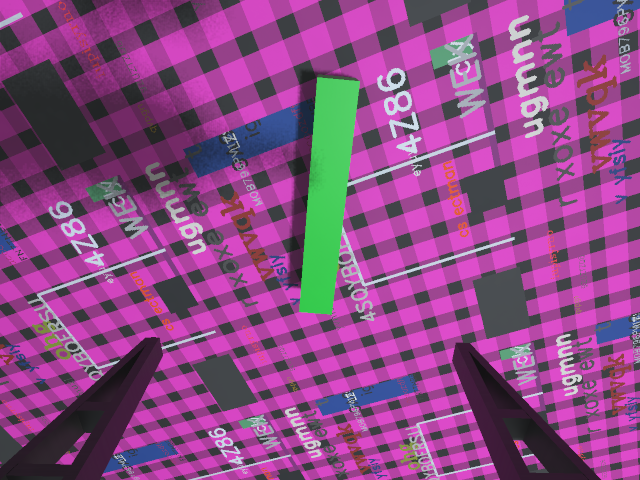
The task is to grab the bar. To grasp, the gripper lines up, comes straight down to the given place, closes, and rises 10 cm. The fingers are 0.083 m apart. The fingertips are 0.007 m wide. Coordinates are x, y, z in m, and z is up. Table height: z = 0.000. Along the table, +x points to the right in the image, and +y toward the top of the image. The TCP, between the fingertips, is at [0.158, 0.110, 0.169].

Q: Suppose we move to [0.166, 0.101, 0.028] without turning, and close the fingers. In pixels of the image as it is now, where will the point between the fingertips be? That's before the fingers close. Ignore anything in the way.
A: [328, 206]

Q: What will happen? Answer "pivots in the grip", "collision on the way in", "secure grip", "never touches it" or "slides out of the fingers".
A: secure grip

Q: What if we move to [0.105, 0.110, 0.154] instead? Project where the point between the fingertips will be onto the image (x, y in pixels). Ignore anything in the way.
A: [143, 314]

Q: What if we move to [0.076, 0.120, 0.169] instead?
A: [8, 320]

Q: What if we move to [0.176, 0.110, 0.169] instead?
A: [370, 349]
